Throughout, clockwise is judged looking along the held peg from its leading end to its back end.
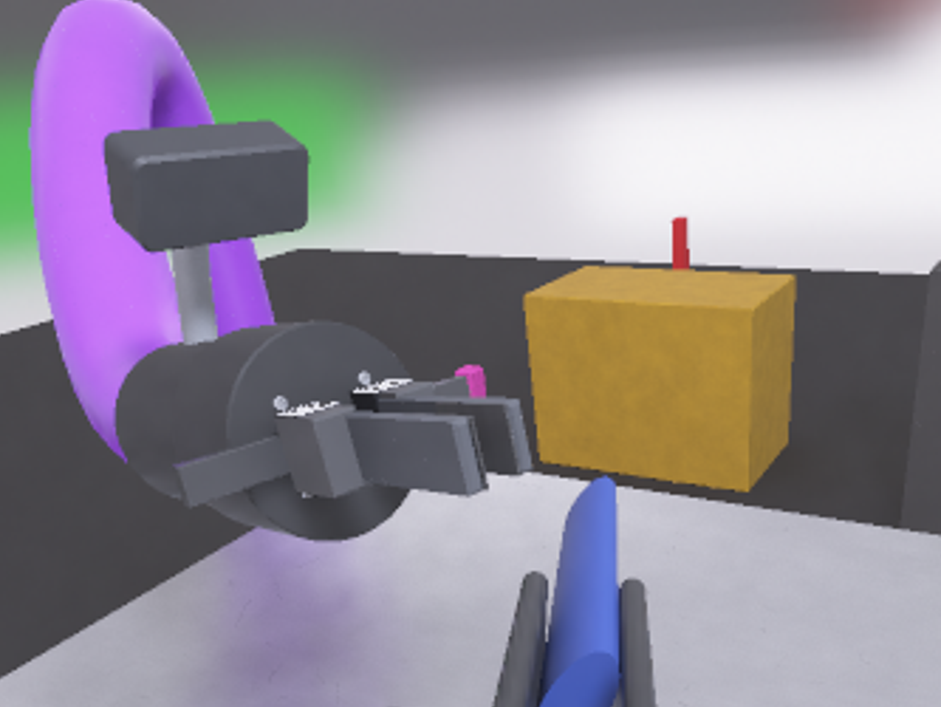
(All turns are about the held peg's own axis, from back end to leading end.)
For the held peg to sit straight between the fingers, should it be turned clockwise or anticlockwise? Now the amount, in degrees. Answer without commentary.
clockwise, 25°
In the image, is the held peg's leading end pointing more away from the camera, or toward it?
away
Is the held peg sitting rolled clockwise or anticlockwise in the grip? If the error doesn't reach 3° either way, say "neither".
anticlockwise
